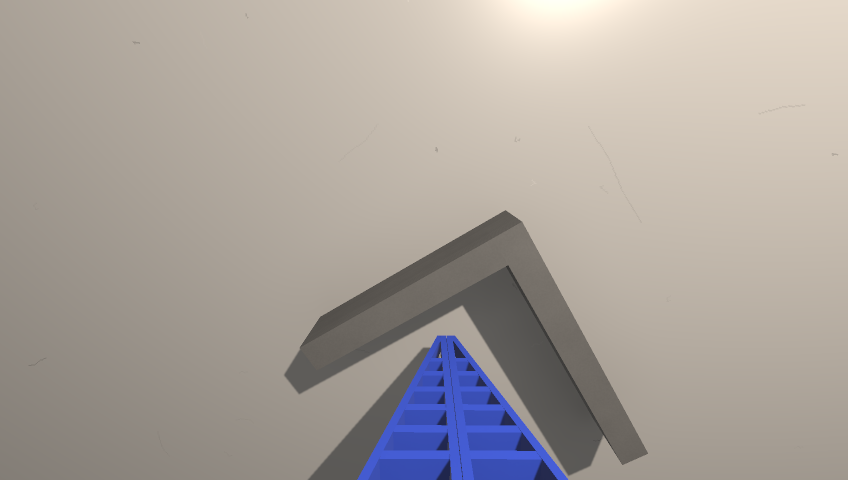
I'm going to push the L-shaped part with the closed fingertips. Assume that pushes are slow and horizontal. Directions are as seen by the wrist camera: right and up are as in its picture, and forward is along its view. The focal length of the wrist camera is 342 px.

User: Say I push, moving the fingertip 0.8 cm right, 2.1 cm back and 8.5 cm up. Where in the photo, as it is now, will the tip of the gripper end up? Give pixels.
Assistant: (465, 175)

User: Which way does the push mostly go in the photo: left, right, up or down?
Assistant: up

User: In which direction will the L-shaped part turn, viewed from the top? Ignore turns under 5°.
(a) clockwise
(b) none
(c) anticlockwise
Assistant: a
